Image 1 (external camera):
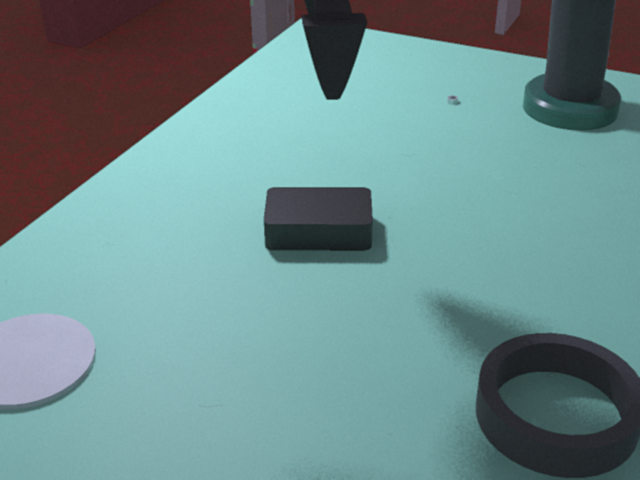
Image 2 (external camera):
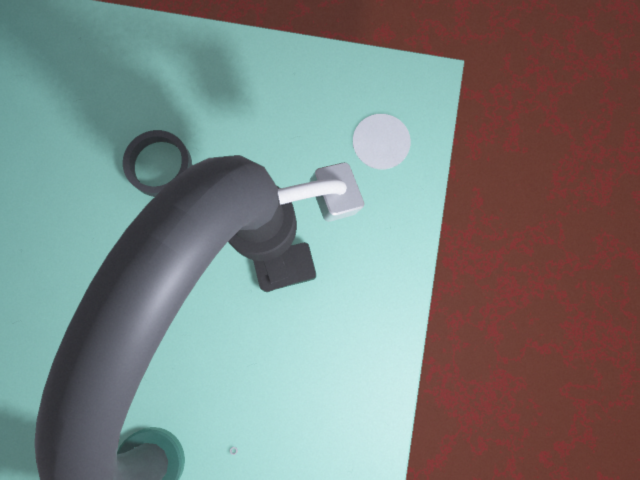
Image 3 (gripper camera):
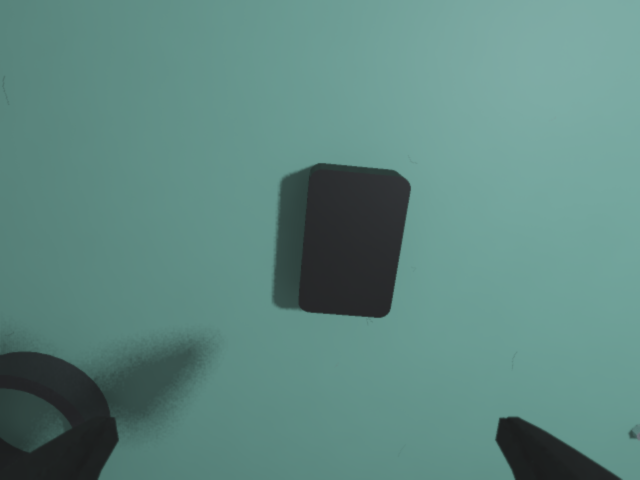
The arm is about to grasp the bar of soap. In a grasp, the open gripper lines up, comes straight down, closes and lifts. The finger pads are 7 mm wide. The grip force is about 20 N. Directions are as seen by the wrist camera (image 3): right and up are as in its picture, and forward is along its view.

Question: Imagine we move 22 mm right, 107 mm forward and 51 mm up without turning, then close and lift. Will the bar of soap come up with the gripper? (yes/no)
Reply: no

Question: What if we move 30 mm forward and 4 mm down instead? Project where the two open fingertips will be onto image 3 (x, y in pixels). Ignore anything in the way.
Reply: (163, 398) and (457, 398)
